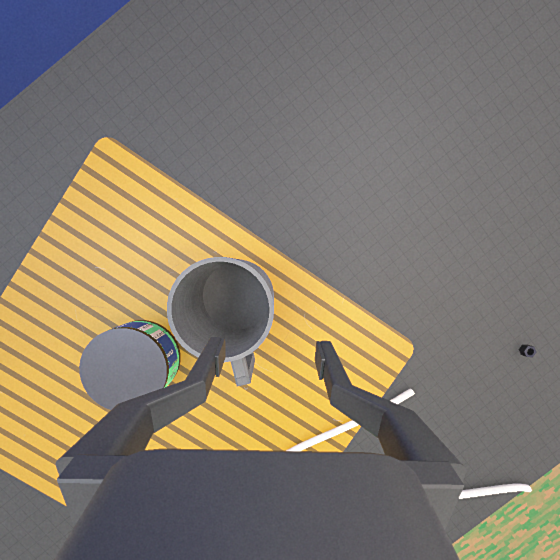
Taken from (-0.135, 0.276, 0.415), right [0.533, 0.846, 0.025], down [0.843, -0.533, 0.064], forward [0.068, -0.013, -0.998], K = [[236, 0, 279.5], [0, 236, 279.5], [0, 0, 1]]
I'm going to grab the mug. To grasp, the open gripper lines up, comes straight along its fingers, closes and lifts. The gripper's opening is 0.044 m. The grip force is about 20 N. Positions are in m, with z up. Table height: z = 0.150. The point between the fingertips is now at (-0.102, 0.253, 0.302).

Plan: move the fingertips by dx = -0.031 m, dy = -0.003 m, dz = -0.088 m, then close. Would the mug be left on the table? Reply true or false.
false

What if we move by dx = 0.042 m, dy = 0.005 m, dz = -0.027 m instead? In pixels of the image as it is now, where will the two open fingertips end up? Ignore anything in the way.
(278, 383) and (349, 385)

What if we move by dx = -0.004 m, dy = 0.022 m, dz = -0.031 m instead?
(262, 306) and (333, 308)

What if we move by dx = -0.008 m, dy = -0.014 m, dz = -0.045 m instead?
(215, 325) and (280, 327)

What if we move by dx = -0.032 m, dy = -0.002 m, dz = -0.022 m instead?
(199, 289) and (276, 292)
